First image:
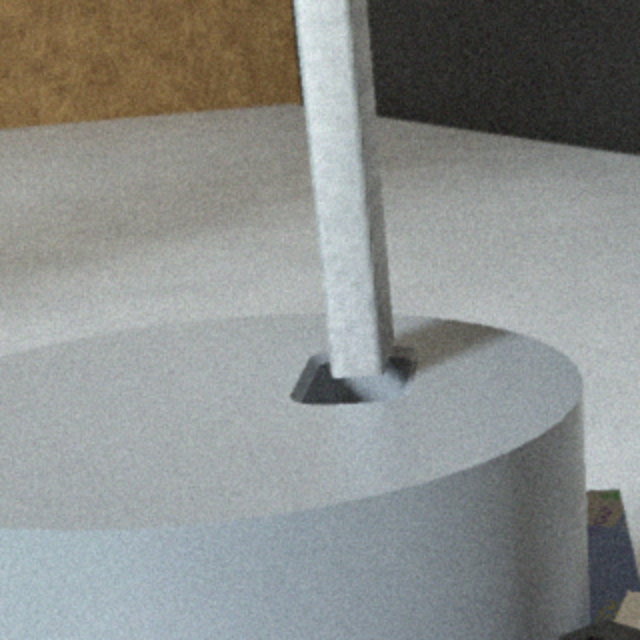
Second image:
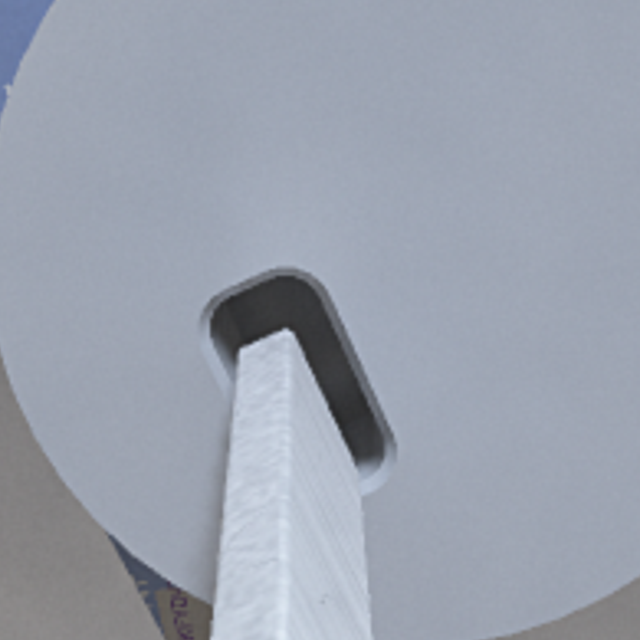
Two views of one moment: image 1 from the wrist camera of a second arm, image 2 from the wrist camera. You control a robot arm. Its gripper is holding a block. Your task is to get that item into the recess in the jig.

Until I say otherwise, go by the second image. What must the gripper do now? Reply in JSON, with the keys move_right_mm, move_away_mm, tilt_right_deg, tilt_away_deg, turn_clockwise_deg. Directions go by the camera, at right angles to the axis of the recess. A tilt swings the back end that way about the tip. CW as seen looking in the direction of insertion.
{"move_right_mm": 0.0, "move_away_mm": -1.7, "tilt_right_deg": 0, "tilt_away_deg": 0, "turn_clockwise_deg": 0}
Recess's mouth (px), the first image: (358, 373)
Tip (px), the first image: (364, 357)
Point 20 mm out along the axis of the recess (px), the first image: (340, 183)
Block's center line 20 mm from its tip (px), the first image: (347, 167)
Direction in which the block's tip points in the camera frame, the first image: [0.05, 0.93, 0.37]
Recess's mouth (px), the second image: (299, 394)
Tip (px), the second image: (299, 416)
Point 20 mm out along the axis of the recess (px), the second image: (299, 475)
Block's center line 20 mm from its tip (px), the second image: (299, 501)
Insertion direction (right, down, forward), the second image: [0.00, -0.47, 0.88]
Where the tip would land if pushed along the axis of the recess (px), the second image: (299, 411)
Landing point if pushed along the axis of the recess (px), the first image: (365, 369)
